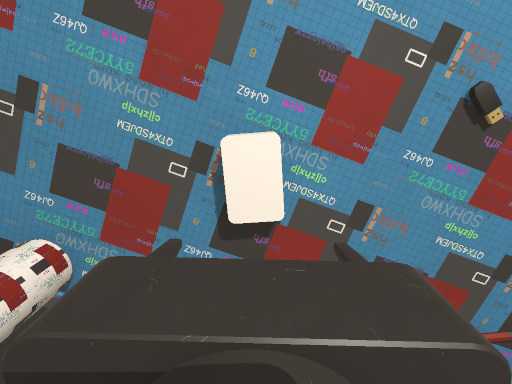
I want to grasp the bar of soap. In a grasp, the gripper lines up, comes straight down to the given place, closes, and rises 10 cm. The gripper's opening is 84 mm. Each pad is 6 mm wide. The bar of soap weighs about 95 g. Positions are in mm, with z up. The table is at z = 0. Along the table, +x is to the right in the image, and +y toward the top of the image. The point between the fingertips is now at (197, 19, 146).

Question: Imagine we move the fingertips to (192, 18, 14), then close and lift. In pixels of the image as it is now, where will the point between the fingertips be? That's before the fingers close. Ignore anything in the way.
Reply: (253, 187)

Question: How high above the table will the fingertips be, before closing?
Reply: 14 mm

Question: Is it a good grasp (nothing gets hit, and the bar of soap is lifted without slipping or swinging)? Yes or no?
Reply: Yes

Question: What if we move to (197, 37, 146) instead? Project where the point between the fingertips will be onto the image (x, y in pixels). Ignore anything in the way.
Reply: (257, 213)

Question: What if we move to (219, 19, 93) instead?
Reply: (287, 213)
